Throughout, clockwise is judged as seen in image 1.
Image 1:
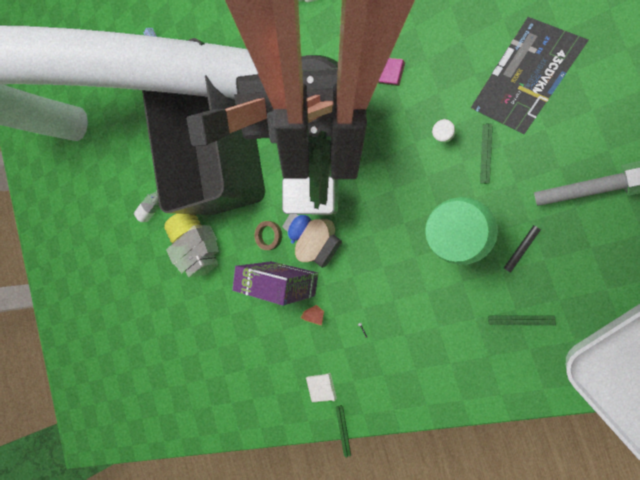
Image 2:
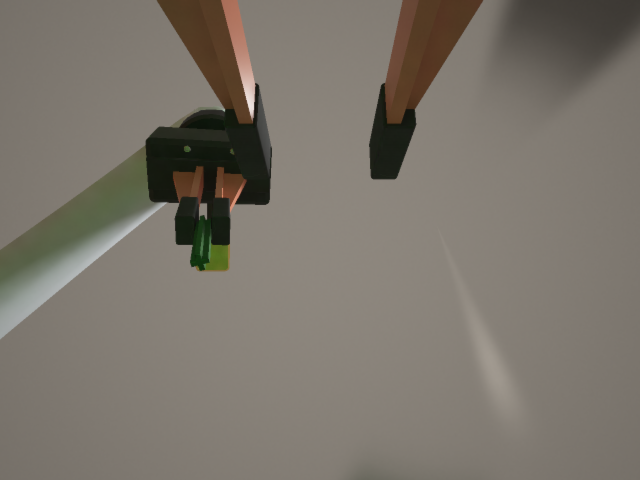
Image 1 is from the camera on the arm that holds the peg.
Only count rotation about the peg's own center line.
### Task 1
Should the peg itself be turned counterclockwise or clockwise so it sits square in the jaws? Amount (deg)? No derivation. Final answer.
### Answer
16° counterclockwise

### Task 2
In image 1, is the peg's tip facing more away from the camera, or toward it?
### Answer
Away
